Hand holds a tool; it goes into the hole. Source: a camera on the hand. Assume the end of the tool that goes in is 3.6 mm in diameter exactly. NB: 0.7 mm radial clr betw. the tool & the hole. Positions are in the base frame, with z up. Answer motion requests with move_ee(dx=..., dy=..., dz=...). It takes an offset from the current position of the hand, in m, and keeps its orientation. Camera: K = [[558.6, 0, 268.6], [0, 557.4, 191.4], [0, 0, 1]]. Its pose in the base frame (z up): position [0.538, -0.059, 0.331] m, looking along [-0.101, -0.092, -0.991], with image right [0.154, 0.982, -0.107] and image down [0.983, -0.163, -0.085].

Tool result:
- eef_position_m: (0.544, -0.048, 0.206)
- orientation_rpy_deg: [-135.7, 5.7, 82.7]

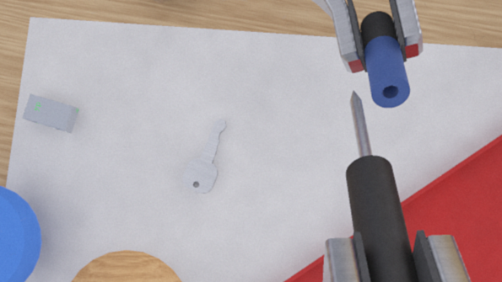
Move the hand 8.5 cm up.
move_ee(dx=0.000, dy=0.000, dz=0.085)
